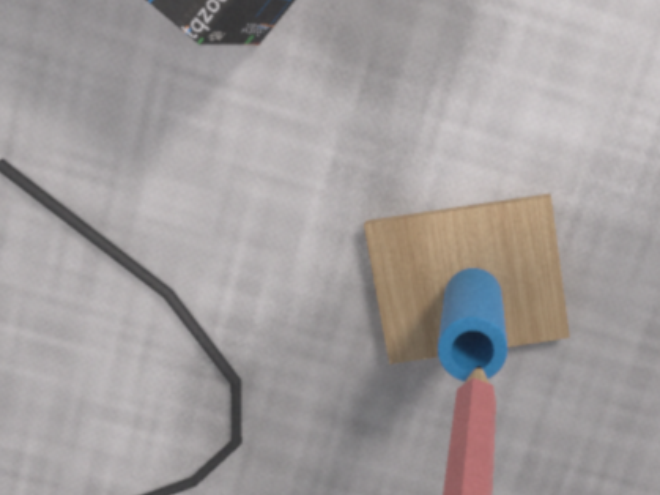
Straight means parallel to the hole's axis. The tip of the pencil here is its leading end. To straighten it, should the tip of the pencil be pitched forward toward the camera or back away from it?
The tip should be pitched back away from the camera.

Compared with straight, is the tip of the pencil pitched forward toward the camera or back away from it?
The tip is pitched forward toward the camera.

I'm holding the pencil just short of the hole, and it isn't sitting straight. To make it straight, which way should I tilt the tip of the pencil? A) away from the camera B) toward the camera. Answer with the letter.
A

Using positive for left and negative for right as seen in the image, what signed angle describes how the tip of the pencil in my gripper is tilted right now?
-3°

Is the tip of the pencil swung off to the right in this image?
Yes.

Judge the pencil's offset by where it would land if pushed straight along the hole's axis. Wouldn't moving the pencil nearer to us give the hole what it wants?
Yes

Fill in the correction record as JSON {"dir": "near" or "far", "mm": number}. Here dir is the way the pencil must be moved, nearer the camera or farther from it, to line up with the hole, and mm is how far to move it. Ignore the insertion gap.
{"dir": "near", "mm": 3.6}

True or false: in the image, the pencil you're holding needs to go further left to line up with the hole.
True

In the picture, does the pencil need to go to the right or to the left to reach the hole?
It needs to go to the left.

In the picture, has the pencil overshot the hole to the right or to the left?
It has overshot to the right.
